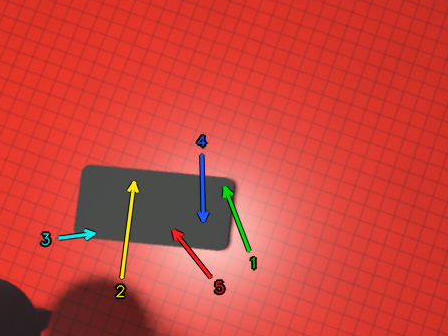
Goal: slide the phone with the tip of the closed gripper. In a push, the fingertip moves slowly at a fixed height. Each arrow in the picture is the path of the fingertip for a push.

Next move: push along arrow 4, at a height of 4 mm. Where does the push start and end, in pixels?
From [201, 155] to [203, 220]

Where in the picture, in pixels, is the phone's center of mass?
[155, 207]

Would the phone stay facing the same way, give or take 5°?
No
